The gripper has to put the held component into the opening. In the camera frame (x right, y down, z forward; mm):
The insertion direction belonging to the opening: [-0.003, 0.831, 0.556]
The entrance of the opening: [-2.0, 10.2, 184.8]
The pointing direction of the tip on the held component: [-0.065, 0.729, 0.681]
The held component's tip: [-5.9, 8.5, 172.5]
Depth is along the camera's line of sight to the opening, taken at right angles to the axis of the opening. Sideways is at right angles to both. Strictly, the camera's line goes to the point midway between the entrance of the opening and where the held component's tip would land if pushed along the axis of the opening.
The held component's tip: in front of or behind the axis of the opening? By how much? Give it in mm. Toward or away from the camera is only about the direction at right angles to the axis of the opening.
In front, 9.2 mm
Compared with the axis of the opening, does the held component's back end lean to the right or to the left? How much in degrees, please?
Right, 3°
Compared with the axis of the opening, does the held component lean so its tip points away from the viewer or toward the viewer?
Away
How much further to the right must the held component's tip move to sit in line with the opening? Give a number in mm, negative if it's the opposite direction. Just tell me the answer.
+4.2
